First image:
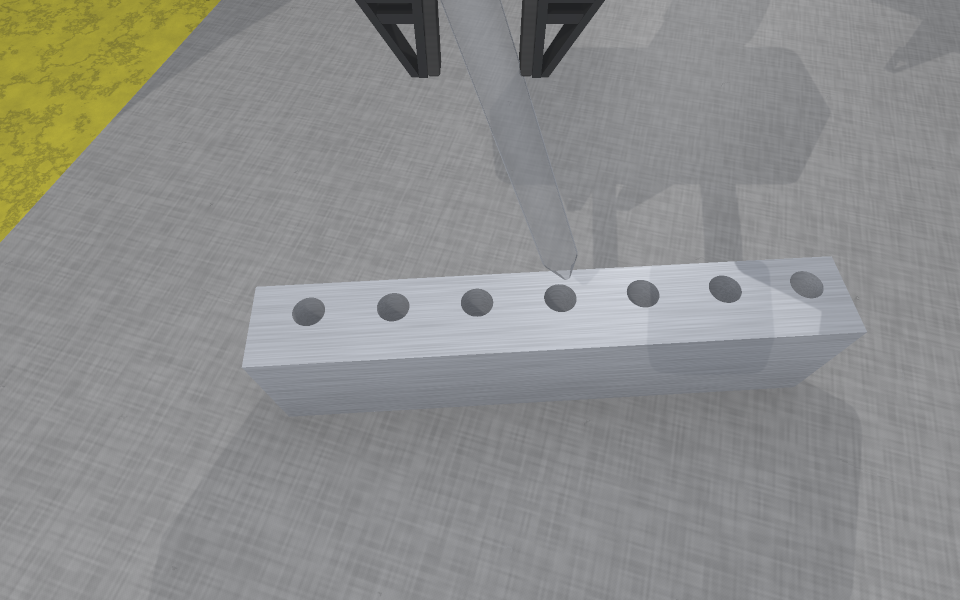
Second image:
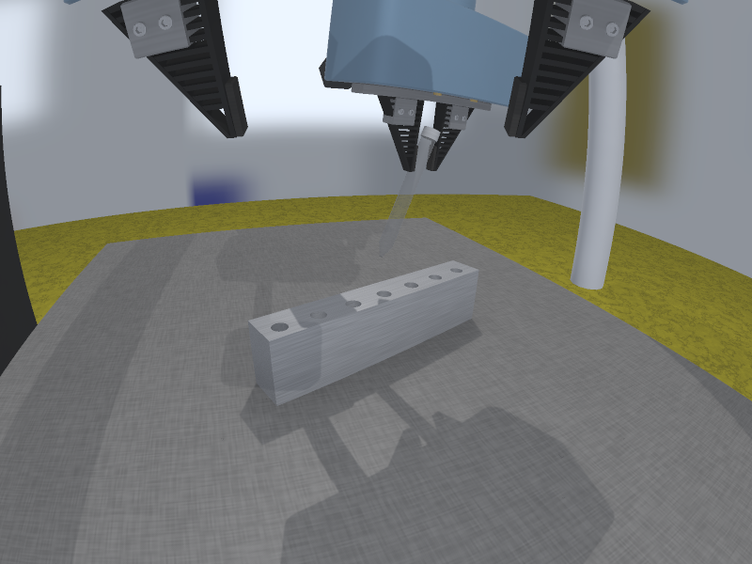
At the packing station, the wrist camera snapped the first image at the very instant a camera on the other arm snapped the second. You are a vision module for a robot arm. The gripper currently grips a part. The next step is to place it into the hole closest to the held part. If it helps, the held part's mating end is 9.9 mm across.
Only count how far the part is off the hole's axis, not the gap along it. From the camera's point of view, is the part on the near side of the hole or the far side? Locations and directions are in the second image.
The far side.

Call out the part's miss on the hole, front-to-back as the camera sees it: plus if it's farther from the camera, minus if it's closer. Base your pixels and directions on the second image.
+7.3 mm

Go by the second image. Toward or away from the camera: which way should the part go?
Toward the camera

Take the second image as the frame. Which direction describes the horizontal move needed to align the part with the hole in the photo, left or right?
Right

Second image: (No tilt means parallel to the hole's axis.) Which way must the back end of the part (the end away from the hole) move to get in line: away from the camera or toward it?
Toward it

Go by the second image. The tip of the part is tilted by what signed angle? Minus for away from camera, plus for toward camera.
+7°

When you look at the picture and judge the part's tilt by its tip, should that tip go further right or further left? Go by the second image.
The tip should go further right.
